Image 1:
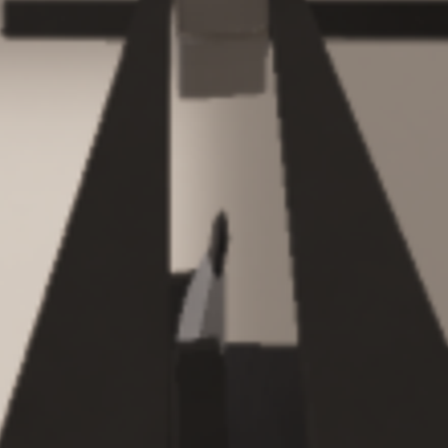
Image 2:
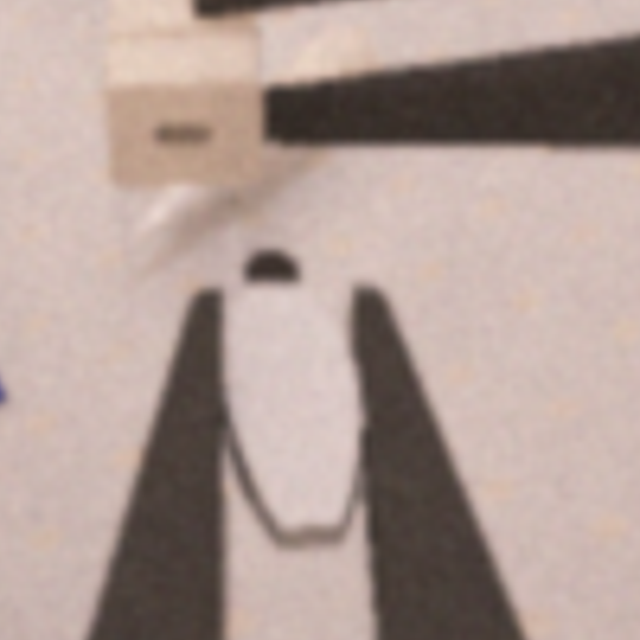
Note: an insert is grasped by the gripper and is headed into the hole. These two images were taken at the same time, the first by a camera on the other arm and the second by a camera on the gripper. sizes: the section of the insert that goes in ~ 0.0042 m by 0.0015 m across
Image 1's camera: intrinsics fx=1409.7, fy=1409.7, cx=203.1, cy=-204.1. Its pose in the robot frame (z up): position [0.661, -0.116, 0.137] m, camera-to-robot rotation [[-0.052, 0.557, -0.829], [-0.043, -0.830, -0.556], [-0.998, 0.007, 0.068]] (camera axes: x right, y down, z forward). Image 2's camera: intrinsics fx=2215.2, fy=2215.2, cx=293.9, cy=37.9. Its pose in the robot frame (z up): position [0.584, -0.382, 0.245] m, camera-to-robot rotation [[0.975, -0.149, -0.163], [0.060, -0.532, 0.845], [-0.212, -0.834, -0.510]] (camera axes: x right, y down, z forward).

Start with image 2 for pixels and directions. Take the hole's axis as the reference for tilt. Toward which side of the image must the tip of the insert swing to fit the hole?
Right

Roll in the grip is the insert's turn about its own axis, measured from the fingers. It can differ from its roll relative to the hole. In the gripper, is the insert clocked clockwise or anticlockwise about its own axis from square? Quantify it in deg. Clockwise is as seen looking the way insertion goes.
Unclear from this view: probably between 11 degrees clockwise and 19 degrees anticlockwise. A closer look or another angle would help.

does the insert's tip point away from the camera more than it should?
yes

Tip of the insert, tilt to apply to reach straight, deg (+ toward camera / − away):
8°

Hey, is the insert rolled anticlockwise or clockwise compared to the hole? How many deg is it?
Can't tell exactly from this view: somewhere between 19 degrees clockwise and 11 degrees anticlockwise. A closer look or another angle would help.

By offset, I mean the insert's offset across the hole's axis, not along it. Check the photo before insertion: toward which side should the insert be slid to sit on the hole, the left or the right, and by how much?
The left, 6.6 mm

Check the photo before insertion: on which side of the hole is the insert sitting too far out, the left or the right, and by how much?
The right, 6.6 mm
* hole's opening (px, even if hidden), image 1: (215, 61)
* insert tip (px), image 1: (223, 216)
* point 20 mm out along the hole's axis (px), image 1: (213, 191)
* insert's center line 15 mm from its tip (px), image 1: (206, 313)
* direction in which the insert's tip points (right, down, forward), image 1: [0.13, -0.90, -0.41]
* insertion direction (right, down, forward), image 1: [0.01, -0.88, -0.47]
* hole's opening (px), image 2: (184, 134)
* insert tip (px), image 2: (269, 253)
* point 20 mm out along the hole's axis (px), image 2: (181, 272)
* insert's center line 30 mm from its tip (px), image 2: (299, 464)
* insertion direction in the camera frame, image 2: [-0.03, -0.48, 0.88]
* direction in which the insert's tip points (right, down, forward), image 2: [-0.07, -0.36, 0.93]
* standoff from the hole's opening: 17.6 mm
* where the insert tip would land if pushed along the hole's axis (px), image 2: (264, 134)
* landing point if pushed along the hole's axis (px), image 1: (225, 98)
